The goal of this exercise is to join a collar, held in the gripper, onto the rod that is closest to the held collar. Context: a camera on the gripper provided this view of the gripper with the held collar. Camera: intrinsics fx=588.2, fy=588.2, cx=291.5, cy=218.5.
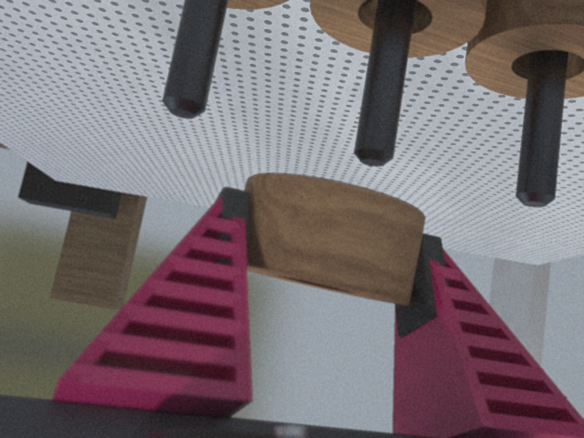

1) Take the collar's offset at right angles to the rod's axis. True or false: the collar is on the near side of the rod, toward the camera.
False
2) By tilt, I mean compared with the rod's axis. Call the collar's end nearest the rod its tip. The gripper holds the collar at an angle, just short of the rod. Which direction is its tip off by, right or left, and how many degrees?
Right, 3 degrees
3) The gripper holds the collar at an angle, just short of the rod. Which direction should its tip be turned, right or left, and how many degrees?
Left, 3 degrees
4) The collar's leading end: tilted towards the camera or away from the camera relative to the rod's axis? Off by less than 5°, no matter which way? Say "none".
none
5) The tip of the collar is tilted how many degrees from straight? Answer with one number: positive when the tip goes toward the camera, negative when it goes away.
+2°
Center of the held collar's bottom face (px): [335, 200]
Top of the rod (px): [372, 163]
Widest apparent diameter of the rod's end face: 24 px
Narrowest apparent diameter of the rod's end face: 7 px
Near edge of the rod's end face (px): [373, 159]
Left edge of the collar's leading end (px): [248, 181]
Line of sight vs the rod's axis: 73°
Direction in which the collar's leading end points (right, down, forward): [0.22, -0.97, 0.14]
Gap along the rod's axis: 9.1 mm
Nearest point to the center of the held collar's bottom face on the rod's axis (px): [366, 203]
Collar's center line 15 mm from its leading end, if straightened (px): [324, 268]
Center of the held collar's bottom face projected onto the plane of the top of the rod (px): [341, 160]
